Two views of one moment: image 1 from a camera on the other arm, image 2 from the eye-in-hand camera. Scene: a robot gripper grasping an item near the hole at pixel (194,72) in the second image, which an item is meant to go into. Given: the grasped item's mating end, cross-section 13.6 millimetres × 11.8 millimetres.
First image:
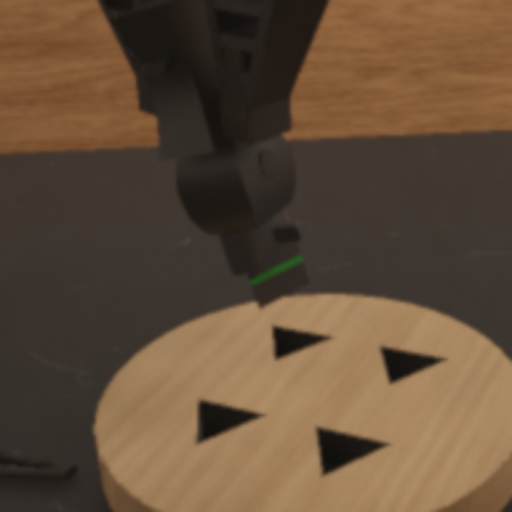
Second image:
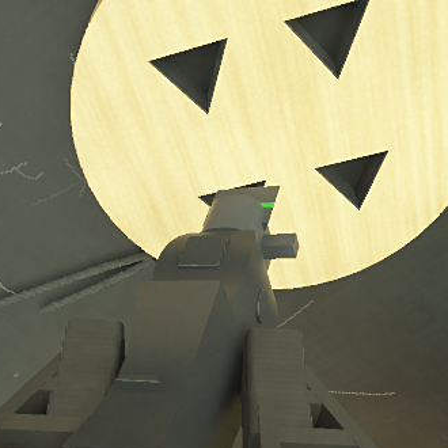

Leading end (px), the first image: [276, 293]
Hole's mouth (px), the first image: [293, 340]
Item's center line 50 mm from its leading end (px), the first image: [205, 82]
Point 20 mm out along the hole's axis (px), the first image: [288, 268]
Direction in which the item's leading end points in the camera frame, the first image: [0.29, 0.93, 0.23]
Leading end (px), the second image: [252, 202]
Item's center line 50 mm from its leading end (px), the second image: [184, 395]
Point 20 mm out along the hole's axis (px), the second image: [191, 117]
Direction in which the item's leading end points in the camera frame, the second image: [0.26, -0.74, 0.62]
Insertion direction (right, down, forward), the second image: [0.01, -0.71, 0.70]
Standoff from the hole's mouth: 24 mm
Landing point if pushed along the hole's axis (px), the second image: [249, 142]
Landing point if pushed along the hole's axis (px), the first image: [284, 387]
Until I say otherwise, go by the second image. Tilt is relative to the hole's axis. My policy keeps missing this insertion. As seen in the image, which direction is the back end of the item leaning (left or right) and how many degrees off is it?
Left, 14.4 degrees
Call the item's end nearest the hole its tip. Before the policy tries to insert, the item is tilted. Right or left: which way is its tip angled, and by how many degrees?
Right, 14.4 degrees
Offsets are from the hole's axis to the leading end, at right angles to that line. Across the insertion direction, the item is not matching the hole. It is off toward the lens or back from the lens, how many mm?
Back from the lens, 17 mm.
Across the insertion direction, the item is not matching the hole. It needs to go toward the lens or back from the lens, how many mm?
Toward the lens, 17 mm.
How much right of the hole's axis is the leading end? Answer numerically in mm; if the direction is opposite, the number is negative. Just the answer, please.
+12
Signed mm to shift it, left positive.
12 mm
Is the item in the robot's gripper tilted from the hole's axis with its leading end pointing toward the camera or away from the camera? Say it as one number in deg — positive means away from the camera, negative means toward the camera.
-4.3
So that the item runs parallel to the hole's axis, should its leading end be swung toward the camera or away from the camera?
Away
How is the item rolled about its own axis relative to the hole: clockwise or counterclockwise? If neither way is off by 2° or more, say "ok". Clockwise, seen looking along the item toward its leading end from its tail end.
ok
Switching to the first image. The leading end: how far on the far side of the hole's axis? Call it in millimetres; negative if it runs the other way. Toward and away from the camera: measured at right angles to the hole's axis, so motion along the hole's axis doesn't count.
-21
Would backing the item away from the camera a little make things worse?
No
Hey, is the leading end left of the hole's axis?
Yes
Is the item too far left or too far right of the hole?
left
